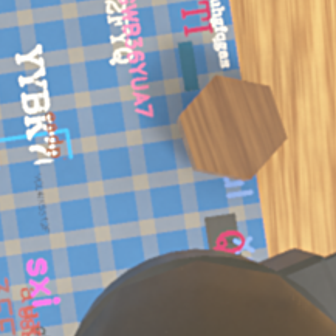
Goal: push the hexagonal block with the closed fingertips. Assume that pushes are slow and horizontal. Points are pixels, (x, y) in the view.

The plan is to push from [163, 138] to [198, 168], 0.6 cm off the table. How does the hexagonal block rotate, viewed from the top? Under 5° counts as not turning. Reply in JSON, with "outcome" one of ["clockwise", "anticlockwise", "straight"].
{"outcome": "anticlockwise"}
